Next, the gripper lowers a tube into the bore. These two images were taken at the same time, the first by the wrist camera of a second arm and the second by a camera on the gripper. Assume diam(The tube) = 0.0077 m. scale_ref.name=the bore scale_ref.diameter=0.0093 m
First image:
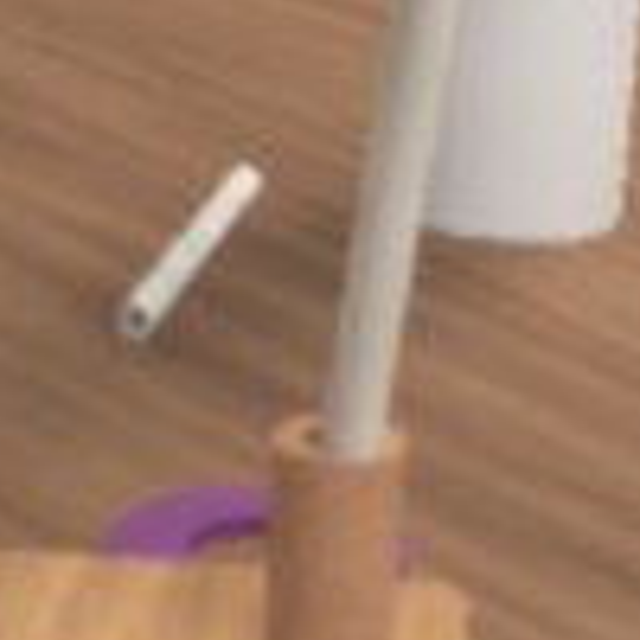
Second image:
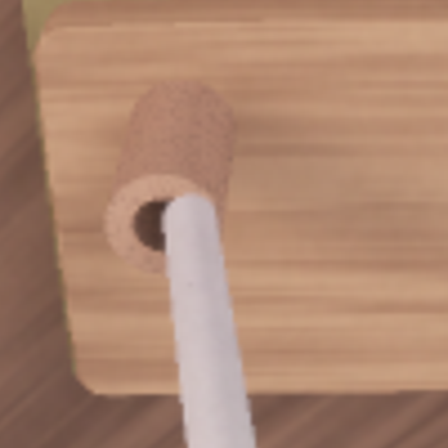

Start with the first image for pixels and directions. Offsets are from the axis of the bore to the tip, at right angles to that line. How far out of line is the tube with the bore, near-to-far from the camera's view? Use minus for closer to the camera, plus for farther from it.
-4.1 mm
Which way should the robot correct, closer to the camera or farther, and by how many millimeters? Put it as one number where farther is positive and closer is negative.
+4.1 mm
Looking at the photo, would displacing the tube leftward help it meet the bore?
Yes
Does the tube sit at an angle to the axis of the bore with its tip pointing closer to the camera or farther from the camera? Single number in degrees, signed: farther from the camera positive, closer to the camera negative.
9
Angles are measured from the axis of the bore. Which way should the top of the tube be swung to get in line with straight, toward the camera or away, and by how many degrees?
Away from the camera, 9°
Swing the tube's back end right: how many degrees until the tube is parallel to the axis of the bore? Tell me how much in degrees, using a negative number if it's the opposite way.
-5
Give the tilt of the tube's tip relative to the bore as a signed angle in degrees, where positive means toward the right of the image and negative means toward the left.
-5°
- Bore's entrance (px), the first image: (339, 438)
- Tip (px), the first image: (349, 445)
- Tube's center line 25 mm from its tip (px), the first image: (378, 274)
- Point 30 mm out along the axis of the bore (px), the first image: (351, 219)
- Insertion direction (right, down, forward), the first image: [-0.06, 0.84, 0.54]
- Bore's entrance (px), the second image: (163, 225)
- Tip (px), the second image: (189, 218)
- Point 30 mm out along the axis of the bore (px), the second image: (142, 348)
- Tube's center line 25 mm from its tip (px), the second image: (200, 301)
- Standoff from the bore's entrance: 0.8 mm
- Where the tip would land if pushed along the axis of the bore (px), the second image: (190, 215)
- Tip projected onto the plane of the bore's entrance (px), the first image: (349, 451)
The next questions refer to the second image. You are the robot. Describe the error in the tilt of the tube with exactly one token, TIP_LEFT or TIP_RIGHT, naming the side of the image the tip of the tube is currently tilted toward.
TIP_LEFT
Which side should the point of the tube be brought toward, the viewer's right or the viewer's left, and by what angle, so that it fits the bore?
The viewer's right, 7°
